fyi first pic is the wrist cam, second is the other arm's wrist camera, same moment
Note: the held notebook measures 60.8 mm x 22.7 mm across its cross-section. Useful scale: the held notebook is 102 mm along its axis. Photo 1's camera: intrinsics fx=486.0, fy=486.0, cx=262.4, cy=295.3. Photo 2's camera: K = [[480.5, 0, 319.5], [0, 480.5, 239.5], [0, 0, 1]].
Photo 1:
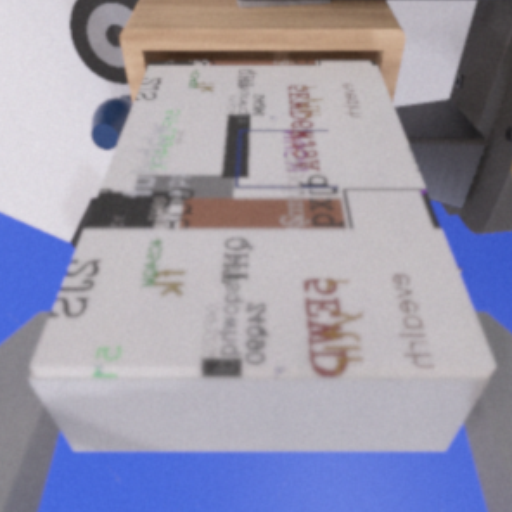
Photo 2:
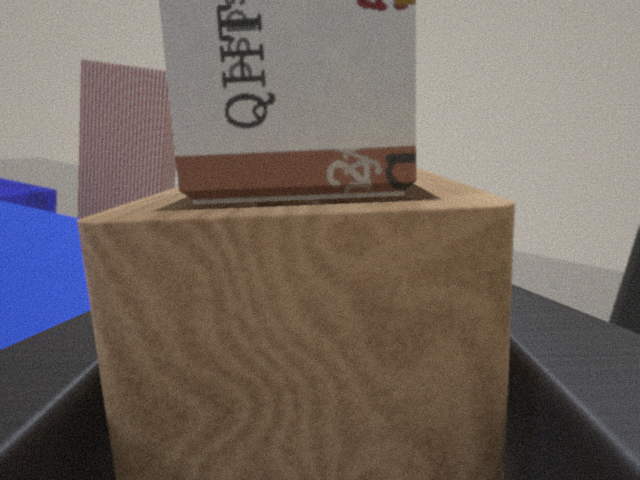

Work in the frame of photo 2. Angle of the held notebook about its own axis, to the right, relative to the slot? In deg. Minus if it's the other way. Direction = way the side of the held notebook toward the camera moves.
0.0

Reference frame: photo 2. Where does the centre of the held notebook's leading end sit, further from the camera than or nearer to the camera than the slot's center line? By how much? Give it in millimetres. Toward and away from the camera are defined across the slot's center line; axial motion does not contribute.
0 mm
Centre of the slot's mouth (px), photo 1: (262, 99)
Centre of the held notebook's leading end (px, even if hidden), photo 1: (262, 99)
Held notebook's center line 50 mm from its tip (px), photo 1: (262, 203)
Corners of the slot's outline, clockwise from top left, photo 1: (141, 50), (383, 50), (368, 142), (157, 142)
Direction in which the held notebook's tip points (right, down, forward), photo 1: [0.00, -0.73, 0.68]
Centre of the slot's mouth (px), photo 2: (309, 177)
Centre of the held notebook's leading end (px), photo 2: (309, 175)
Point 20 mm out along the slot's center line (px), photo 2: (303, 42)
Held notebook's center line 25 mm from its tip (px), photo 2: (301, 5)
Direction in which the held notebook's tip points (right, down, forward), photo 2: [0.04, 0.98, 0.21]
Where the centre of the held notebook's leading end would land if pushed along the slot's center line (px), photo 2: (309, 177)
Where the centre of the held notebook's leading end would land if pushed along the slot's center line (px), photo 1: (262, 99)
